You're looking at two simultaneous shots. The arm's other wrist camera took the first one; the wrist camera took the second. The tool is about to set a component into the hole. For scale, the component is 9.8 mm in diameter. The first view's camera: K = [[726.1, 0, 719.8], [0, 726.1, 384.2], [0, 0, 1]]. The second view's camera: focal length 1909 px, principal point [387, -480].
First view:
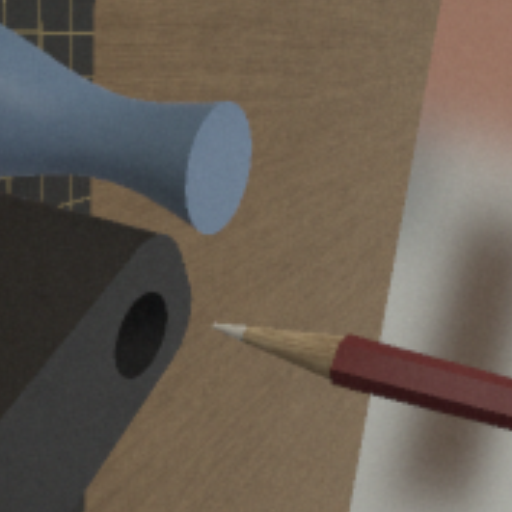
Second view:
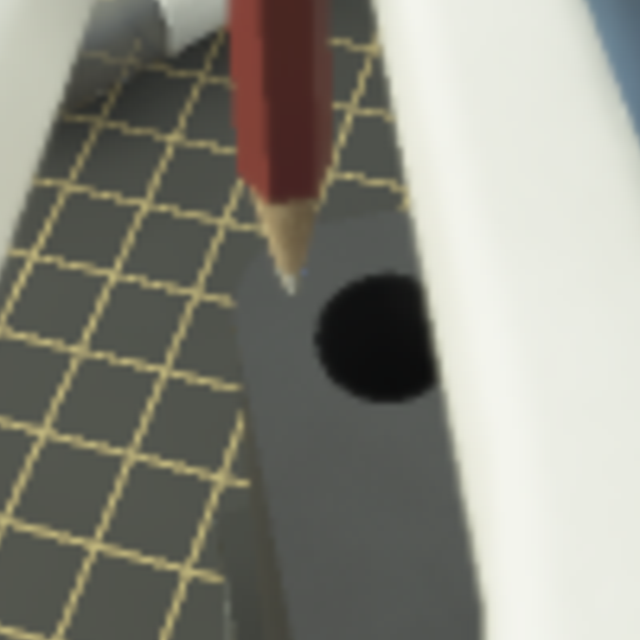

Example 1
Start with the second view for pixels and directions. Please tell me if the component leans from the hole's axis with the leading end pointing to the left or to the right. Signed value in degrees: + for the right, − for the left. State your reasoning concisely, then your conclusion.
Leading end at [292, 291]
30 mm back along its center line: [283, 106]
If it were straight, that would be at [280, 99]
The difference has a component of 2.7 px to the right
At about 10.2 px/mm, that's 2.7 / 10.2 = 0.3 mm
Its rear end leans asin(0.3 / 30) = 1° that way, so its leading end points to the left
So: -1

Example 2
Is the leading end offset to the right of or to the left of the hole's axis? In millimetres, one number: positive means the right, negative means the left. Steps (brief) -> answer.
Leading end at [292, 291], hole at [387, 336]
Gap along the axis ≈ 14.0 mm
Pushed straight in, it lands at [296, 371]
Its miss has a component of 92.0 px to the left
Scale that way ≈ 8.96 px/mm
Offset = 92.0 / 8.96 = 10.3 mm
So: -10.3

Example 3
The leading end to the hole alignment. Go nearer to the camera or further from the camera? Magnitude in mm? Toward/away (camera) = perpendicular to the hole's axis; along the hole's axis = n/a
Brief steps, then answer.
The second view: leading end at [292, 291], hole at [387, 336]
The first view: leading end at [214, 325], hole at [142, 335]
Let g be the gap along the axis, d the offset away from the second view's camera, and s the offset to the right in the second view
s ≈ -10.3 mm
In the second view it looks 4.6 mm out along the axis: 0.57 g + 0.82 d + 0.03 s = 4.6
In the first view it looks 9.0 mm out along the axis: 0.92 g + 0.27 d + 0.29 s = 9.0
Solving: g = 14.2 mm, d = -3.9 mm
So: further, 3.9 mm

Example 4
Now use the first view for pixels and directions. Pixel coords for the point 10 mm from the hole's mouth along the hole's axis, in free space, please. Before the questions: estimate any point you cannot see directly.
[203, 349]

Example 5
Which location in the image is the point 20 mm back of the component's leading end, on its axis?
[335, 357]

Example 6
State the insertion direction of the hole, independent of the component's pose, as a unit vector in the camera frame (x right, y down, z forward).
[-0.93, -0.25, -0.26]

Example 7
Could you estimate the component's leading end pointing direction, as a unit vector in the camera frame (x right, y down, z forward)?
[-0.93, -0.27, -0.24]

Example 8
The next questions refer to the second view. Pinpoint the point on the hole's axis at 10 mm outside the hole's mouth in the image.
[386, 280]

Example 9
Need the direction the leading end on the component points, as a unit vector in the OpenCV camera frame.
[0.00, 0.83, 0.56]

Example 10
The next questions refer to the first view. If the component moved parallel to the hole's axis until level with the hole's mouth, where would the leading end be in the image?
[121, 303]
